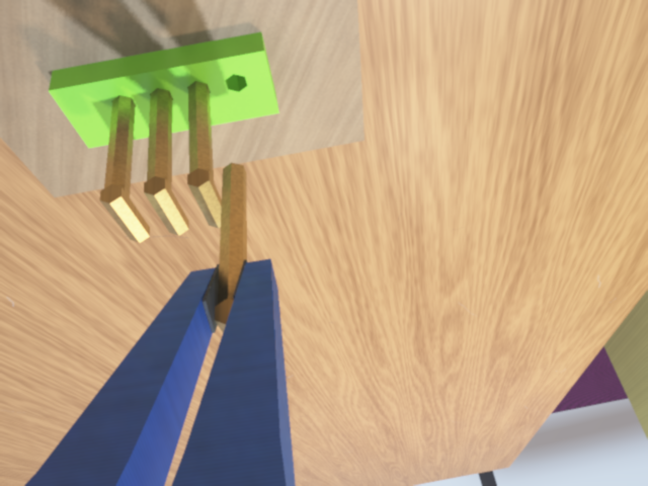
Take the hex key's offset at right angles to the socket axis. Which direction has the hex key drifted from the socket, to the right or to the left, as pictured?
It has drifted to the left.
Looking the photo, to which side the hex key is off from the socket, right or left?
Left
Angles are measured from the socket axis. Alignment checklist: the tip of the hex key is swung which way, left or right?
right
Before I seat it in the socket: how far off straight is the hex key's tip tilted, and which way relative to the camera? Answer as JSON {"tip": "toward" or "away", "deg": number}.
{"tip": "away", "deg": 4}
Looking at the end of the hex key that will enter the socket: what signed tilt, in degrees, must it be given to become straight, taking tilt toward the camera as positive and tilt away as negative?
4°
